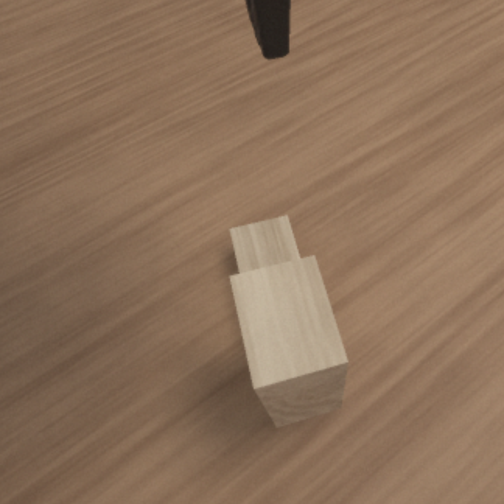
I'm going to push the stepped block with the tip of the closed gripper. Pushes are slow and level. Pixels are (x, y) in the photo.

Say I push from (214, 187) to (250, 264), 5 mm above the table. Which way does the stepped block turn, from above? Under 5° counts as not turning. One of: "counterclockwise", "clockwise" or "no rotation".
no rotation
